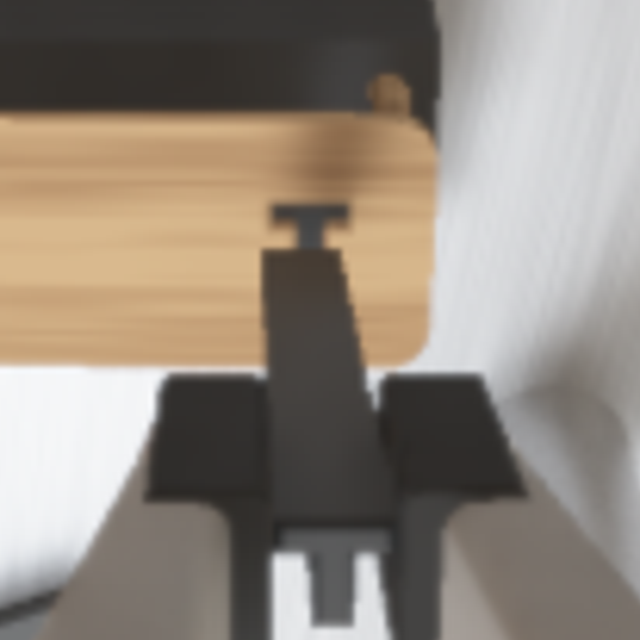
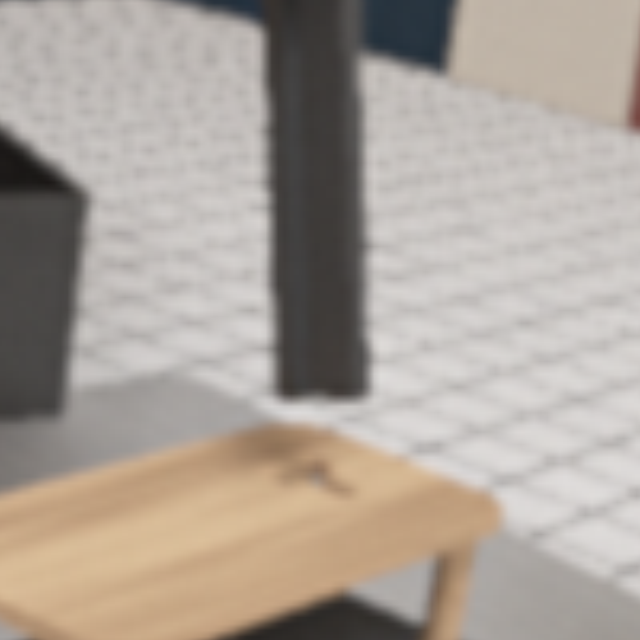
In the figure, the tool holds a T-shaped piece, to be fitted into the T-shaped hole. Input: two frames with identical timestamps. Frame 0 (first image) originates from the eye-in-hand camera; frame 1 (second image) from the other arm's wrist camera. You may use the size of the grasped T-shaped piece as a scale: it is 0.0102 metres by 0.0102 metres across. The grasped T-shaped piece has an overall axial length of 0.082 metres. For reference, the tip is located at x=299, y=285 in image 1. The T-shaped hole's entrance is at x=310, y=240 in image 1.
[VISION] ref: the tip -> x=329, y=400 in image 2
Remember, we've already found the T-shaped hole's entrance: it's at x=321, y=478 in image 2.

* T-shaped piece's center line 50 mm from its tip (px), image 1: x=317, y=432
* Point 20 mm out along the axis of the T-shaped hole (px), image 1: x=311, y=319
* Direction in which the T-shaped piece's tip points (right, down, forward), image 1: [0.00, -0.18, 0.98]
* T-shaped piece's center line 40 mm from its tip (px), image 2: x=321, y=83
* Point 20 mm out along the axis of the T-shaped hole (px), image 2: x=344, y=331
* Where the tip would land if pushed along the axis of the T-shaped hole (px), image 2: x=317, y=481
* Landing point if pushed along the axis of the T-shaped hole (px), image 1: x=299, y=242
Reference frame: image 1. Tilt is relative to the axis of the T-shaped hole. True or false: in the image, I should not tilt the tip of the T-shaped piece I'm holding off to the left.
True
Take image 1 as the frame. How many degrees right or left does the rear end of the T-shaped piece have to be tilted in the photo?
2° left.
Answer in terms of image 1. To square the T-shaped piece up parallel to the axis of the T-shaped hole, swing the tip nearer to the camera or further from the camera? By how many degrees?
Nearer, 13°
